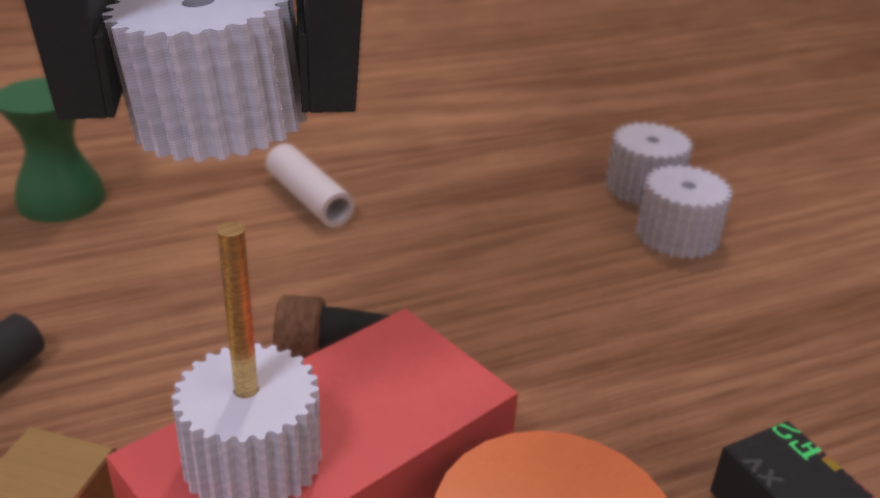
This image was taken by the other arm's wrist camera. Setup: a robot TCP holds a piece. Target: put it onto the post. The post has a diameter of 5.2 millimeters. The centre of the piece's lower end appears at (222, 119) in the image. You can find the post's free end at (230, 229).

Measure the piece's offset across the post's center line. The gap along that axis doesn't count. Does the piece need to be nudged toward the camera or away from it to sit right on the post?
Toward it
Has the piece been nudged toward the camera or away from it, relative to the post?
Away from it
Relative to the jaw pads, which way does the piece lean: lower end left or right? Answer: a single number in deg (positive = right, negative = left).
6
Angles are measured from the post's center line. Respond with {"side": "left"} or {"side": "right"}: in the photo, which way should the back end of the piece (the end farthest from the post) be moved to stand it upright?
{"side": "right"}
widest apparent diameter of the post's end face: 28 px
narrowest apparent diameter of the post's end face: 14 px
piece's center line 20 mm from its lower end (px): (200, 12)
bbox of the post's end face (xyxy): [217, 221, 244, 236]
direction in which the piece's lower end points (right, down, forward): [0.05, 0.83, 0.56]
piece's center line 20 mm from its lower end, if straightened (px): (212, 12)
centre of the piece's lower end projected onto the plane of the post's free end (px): (232, 223)
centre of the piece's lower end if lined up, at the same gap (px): (220, 125)
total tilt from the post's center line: 6 degrees
